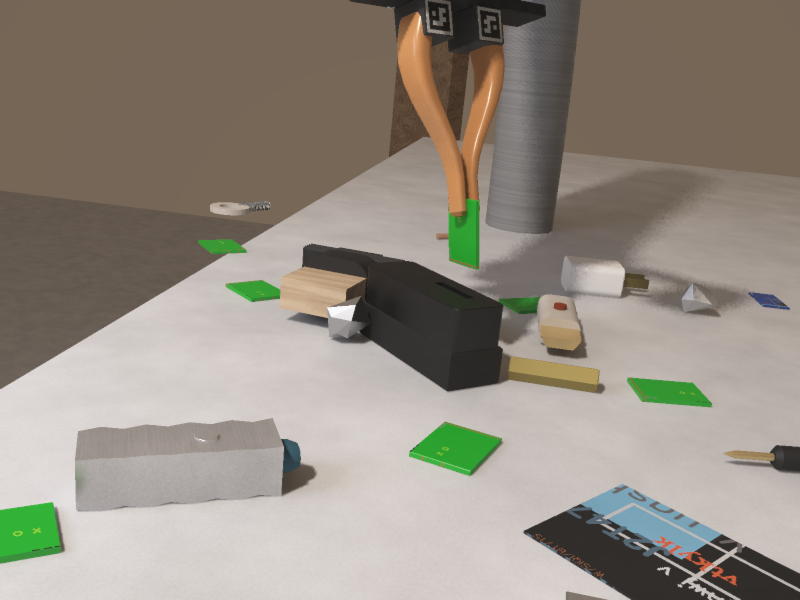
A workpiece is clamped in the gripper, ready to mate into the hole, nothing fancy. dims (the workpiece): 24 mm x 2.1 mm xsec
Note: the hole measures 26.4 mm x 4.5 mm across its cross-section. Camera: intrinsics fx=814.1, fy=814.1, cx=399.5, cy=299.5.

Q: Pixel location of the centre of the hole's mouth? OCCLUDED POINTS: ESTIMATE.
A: [454, 290]
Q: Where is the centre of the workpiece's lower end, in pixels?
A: [463, 265]
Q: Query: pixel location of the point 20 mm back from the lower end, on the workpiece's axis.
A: [463, 223]
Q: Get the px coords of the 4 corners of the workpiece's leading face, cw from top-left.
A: [448, 261], [452, 260], [479, 269], [475, 269]
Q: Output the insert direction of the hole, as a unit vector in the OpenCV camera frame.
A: [-0.09, 0.95, 0.28]
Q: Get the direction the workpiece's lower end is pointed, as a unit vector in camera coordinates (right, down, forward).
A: [0.03, 0.97, 0.25]
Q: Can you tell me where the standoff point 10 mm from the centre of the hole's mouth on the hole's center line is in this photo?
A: [456, 269]
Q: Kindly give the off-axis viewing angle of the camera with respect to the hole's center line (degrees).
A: 75°
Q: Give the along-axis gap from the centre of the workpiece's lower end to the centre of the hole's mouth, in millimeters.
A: 8.3 mm
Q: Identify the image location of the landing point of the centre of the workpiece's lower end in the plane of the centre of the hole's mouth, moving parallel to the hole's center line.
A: [461, 281]
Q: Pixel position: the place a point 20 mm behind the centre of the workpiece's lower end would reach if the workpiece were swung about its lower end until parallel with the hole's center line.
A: [468, 224]
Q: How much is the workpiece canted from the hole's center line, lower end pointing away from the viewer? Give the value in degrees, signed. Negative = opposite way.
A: -1
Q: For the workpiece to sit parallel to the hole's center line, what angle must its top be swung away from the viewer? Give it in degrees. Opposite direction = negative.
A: -1
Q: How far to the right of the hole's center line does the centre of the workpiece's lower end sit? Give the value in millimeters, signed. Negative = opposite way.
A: 3.0
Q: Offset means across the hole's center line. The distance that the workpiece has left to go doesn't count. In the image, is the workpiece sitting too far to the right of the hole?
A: Yes
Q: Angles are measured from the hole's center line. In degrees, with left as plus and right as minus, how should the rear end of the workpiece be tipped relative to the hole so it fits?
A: -7°
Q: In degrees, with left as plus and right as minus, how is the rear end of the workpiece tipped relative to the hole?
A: +7°
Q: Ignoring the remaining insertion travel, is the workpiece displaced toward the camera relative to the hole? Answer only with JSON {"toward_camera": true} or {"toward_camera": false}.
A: {"toward_camera": false}
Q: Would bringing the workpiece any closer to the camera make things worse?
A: No
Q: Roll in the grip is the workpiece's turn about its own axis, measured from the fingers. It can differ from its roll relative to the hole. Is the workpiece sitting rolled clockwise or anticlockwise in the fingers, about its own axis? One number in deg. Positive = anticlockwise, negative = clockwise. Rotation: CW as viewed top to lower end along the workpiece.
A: -11
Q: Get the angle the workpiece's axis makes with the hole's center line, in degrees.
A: 7°
